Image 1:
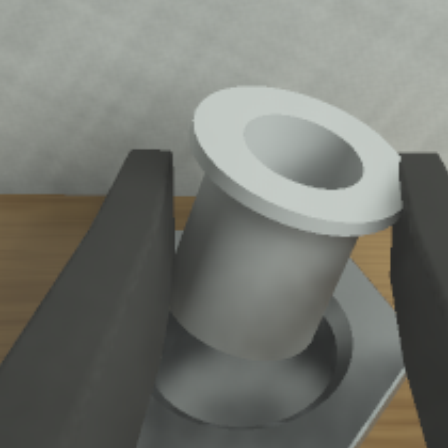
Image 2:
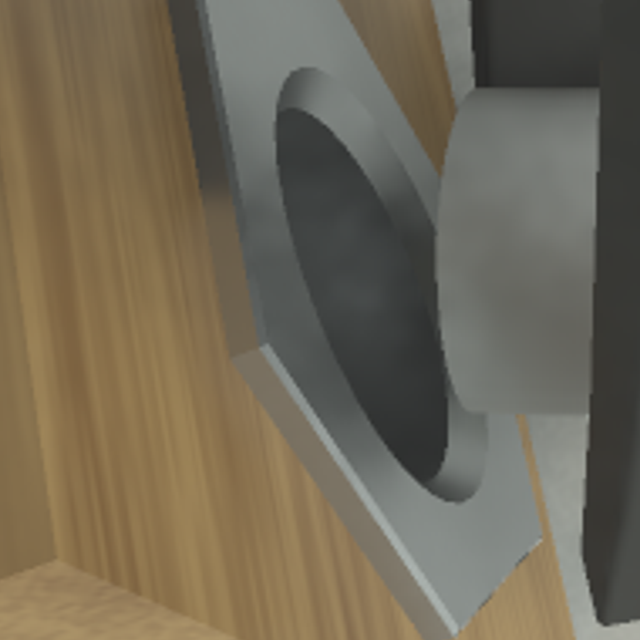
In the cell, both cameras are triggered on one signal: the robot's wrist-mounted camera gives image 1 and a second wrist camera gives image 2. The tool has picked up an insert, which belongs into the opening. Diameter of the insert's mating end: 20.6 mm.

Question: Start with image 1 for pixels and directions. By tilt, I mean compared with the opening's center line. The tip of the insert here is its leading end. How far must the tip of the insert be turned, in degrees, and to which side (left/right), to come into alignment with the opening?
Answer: 19 degrees, right

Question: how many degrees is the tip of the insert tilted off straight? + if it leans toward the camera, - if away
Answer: +10°
